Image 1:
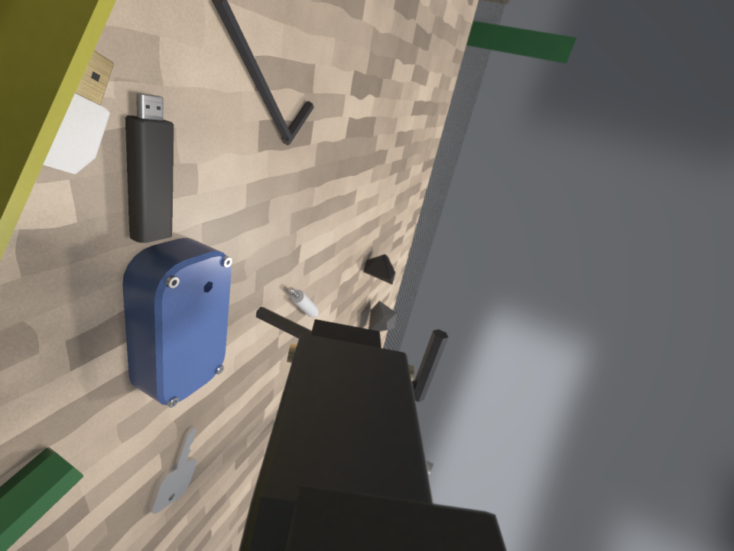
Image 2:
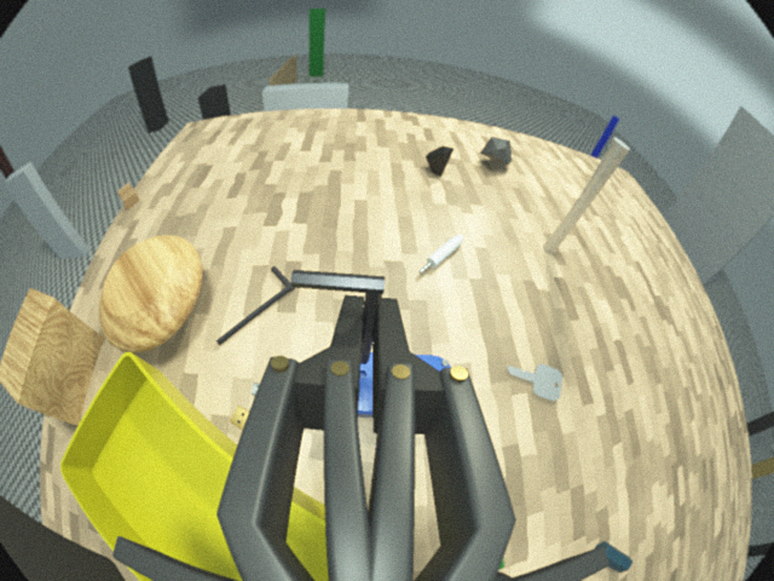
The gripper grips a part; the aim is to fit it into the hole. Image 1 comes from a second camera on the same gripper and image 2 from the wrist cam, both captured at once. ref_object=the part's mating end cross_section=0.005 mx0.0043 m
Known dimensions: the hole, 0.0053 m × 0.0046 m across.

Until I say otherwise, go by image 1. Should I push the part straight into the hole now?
Yes. It's lined up and straight, so slide it straight in.
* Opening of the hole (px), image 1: [208, 287]
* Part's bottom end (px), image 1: [259, 311]
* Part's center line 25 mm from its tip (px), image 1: [315, 339]
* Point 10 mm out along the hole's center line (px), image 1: [227, 296]
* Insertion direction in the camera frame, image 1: [-0.88, -0.36, 0.29]
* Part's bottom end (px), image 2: [363, 360]
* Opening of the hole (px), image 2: [362, 374]
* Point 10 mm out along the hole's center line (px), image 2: [363, 369]
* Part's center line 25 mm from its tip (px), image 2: [366, 340]
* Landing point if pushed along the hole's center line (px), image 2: [362, 374]
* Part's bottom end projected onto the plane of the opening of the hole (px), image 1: [208, 286]
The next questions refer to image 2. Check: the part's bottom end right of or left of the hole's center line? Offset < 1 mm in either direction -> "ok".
ok
